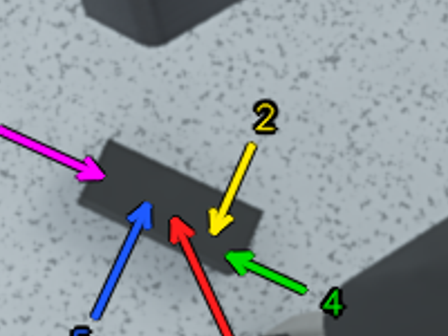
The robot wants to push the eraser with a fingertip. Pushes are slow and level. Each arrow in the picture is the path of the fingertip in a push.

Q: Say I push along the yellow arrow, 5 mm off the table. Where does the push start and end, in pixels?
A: From (251, 145) to (214, 231)

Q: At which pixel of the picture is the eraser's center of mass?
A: (168, 207)

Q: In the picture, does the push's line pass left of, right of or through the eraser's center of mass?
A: Right of it

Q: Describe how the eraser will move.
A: It slides, and turns clockwise by about 45° (seen from above).
